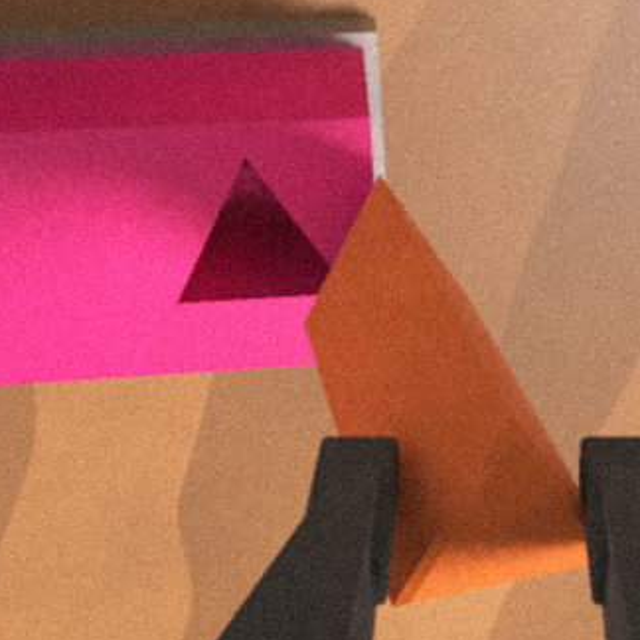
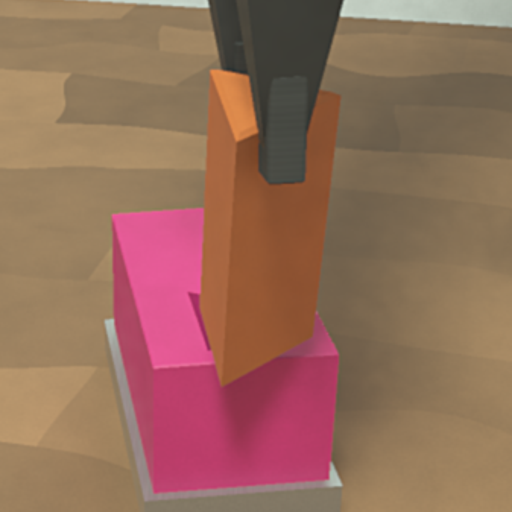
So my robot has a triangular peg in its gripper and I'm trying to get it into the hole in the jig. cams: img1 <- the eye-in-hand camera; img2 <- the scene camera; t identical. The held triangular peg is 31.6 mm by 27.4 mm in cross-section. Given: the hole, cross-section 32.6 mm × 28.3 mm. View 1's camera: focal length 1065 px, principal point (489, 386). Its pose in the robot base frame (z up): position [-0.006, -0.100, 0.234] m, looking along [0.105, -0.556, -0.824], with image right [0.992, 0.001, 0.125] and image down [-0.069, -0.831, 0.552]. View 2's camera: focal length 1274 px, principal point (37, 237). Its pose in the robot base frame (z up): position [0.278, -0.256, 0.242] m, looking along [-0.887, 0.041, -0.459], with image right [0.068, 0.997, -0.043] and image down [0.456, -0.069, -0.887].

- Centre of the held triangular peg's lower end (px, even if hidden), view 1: (383, 264)
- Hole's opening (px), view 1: (258, 254)
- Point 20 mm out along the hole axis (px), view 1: (251, 307)
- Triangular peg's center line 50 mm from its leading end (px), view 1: (457, 419)
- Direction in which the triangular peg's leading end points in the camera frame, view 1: [-0.29, -0.54, 0.79]
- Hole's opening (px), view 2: (230, 317)
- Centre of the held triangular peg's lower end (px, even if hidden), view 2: (244, 346)
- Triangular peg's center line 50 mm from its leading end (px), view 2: (255, 191)
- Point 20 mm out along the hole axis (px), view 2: (232, 255)
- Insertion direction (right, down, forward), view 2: [0.04, 0.89, 0.46]
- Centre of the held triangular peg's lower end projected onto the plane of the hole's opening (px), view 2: (243, 361)
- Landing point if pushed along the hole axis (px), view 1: (382, 252)
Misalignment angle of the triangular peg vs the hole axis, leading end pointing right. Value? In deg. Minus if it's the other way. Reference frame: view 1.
-9.8
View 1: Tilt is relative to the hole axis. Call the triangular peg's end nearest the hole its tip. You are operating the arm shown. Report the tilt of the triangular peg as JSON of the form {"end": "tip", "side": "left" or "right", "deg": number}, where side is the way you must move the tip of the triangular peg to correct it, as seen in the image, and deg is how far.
{"end": "tip", "side": "right", "deg": 9.8}
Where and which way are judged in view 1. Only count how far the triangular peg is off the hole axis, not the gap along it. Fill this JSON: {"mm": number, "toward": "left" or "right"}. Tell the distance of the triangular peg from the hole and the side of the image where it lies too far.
{"mm": 23, "toward": "right"}
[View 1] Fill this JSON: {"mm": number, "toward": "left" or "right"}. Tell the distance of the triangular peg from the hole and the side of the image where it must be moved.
{"mm": 23, "toward": "left"}
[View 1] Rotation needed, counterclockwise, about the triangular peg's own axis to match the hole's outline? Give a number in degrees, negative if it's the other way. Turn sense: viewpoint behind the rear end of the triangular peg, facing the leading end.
0.0
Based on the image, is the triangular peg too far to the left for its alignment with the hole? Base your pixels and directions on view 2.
No
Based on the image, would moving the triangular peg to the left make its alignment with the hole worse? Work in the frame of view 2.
No
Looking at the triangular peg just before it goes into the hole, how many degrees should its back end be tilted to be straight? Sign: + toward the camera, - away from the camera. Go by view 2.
-9.7°
